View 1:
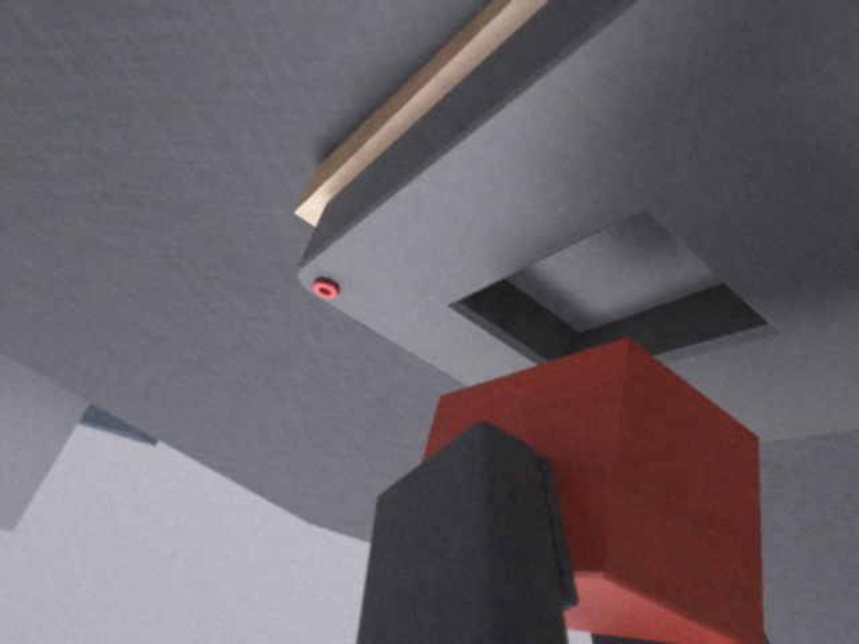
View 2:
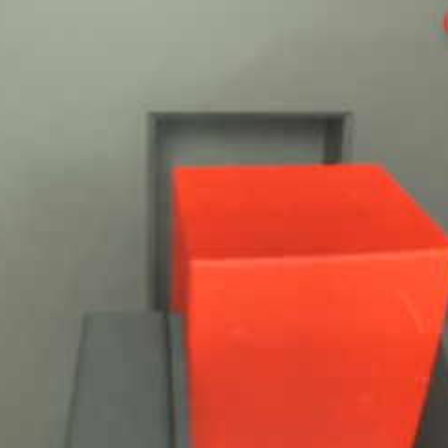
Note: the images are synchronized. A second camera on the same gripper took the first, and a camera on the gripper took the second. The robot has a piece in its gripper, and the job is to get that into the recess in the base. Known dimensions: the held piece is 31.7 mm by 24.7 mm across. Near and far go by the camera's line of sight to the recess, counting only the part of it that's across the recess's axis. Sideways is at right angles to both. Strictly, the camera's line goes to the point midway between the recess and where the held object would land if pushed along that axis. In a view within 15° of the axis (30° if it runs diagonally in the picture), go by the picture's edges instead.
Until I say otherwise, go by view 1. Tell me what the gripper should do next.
It's lined up and straight, so guide it straight in.
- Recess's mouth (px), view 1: (600, 317)
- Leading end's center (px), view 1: (586, 412)
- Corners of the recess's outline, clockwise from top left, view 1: (456, 306), (644, 216), (769, 330), (572, 383)
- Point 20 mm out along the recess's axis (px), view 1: (584, 448)
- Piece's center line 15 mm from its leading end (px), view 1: (570, 527)
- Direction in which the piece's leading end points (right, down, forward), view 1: [0.25, -0.82, 0.51]
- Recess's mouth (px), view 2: (247, 231)
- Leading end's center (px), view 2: (269, 282)
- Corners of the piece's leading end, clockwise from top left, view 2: (173, 166), (377, 163), (346, 376), (169, 385)
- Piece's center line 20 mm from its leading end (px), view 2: (304, 377)
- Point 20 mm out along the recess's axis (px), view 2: (272, 302)
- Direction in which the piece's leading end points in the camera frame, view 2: [-0.03, -0.27, 0.96]
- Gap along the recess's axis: 15.2 mm
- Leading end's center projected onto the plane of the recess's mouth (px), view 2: (250, 231)
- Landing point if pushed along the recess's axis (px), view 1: (598, 316)
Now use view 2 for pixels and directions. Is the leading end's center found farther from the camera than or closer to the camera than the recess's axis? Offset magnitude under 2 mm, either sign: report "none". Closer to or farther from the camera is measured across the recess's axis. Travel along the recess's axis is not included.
none
